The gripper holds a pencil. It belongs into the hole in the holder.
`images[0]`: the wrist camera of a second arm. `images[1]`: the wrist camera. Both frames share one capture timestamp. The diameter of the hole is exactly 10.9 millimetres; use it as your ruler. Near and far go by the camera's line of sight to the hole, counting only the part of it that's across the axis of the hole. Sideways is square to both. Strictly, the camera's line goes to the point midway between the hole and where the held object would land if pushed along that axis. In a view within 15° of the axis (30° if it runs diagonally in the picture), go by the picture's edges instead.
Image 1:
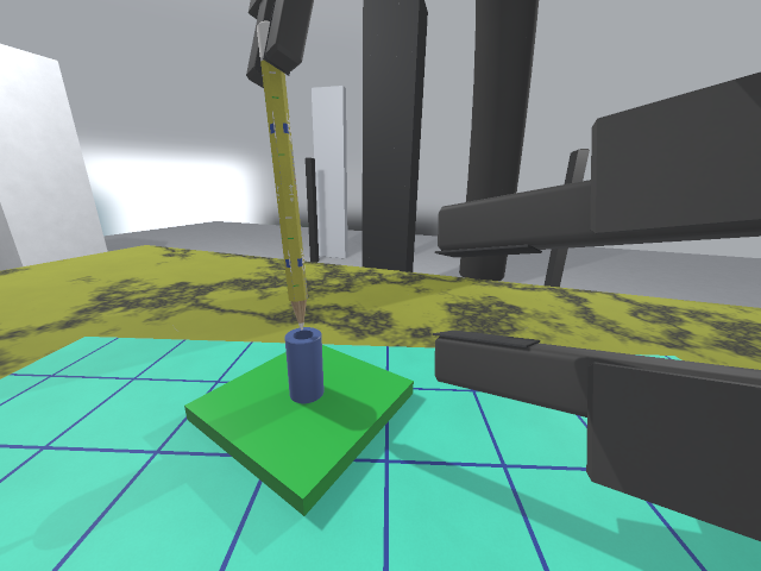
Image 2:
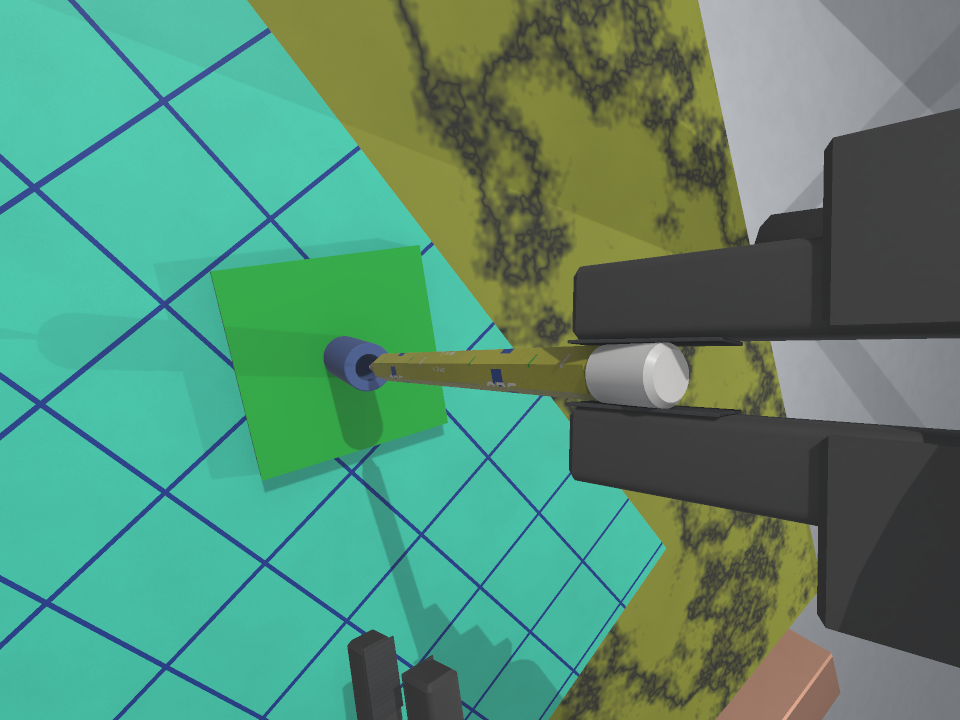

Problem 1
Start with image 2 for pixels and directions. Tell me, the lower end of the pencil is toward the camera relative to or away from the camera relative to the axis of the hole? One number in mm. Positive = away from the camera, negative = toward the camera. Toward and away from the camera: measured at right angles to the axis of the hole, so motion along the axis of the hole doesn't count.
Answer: -1
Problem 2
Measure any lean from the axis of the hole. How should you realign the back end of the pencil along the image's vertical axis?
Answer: Tilt it down
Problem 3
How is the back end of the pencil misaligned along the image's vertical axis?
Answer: Tilted up
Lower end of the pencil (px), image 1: (301, 329)
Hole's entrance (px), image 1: (303, 334)
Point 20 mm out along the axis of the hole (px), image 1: (301, 300)
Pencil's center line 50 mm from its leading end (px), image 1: (291, 237)
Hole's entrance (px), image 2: (368, 367)
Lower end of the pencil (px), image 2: (370, 366)
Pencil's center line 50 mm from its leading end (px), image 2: (421, 368)
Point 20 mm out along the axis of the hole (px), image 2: (385, 374)
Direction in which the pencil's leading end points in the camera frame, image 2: [-0.51, 0.00, 0.86]
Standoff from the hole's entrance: 3 mm
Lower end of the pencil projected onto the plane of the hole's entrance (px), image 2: (367, 366)
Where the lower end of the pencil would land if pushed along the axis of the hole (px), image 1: (302, 334)
